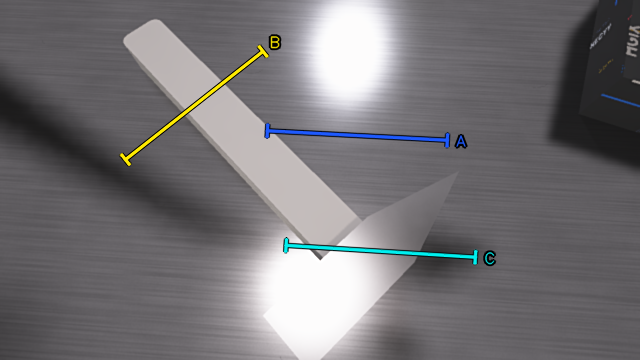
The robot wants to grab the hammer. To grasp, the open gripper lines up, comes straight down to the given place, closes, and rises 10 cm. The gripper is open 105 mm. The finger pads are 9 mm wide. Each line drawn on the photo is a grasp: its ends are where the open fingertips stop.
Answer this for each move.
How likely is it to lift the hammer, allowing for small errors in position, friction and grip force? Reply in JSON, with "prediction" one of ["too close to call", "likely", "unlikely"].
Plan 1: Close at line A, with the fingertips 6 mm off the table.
{"prediction": "unlikely"}
